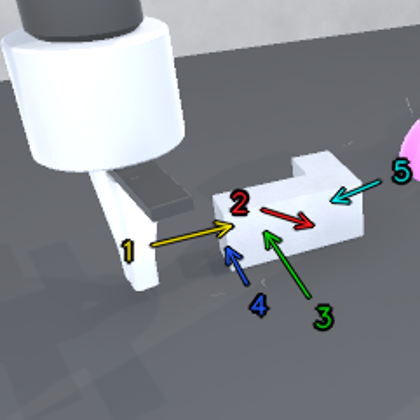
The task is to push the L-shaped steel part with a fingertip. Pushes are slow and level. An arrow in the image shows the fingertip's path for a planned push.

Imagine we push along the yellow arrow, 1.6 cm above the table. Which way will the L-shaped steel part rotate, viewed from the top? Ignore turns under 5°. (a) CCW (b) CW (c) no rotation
c

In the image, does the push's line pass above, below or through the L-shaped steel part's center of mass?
Through it

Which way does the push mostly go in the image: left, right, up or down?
right

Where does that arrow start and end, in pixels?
From (152, 245) to (230, 226)
